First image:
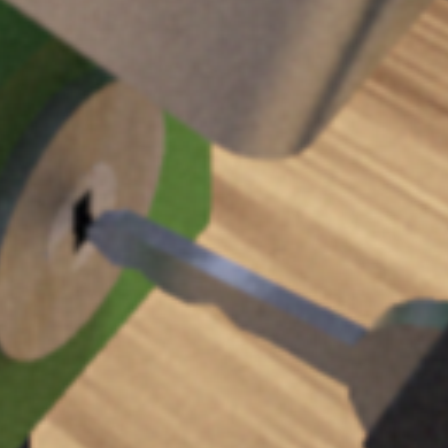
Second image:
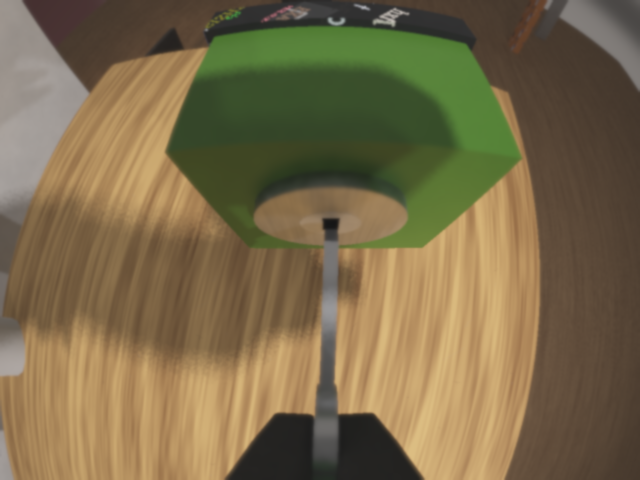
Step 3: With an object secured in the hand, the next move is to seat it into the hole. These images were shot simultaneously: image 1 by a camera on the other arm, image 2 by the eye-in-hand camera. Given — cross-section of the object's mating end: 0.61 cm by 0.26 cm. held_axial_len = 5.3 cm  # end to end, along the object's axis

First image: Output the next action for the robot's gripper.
It's lined up and straight, so slide it straight in.
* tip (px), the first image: (95,225)
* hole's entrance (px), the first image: (82,221)
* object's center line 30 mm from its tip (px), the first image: (363,361)
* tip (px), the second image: (331,231)
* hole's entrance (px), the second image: (330,224)
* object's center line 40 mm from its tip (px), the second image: (324,437)
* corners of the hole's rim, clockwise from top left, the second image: (322,217), (340,217), (338,229), (322,229)
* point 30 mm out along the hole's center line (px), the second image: (331,381)
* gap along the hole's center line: 1.5 mm
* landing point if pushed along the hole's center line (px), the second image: (331,223)
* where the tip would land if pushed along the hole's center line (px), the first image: (82,219)
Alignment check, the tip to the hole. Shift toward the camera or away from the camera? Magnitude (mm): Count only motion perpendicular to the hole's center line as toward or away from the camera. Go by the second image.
away, 0.1 mm
